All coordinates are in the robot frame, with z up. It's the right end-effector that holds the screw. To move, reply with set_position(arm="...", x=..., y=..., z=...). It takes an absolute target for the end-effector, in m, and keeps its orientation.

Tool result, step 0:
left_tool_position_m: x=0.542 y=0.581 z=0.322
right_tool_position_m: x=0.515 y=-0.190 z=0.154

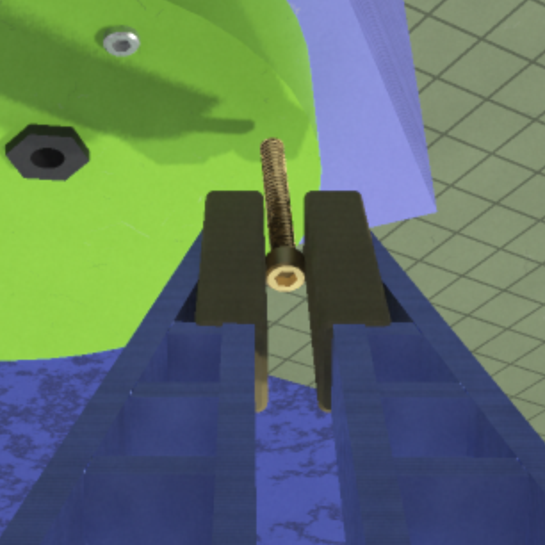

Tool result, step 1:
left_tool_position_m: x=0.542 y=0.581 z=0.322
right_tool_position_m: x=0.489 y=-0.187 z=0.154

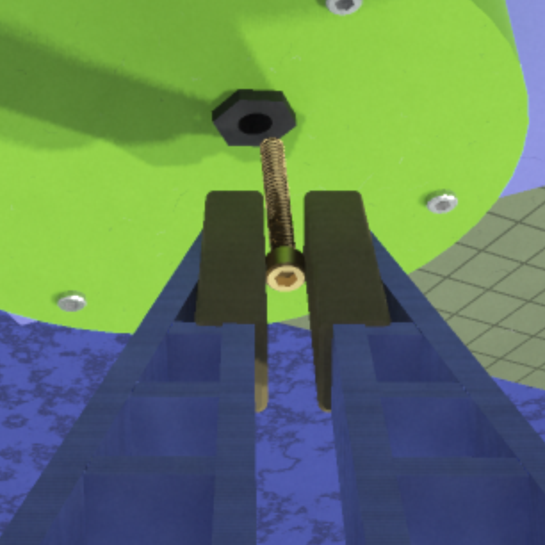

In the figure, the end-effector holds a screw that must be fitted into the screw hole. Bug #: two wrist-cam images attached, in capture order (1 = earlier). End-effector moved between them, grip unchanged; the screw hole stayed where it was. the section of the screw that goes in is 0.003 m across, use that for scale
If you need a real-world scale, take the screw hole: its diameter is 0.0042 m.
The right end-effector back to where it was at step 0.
set_position(arm="right", x=0.515, y=-0.190, z=0.154)
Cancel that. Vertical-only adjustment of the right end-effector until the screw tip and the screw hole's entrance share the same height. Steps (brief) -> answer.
Now at x=0.489 y=-0.187 z=0.154
Move by x=0.000 y=0.000 z=-0.002
x: 0.489 + 0.000 = 0.489
y: -0.187 + 0.000 = -0.187
z: 0.154 - 0.002 = 0.152
Final answer: set_position(arm="right", x=0.489, y=-0.187, z=0.152)
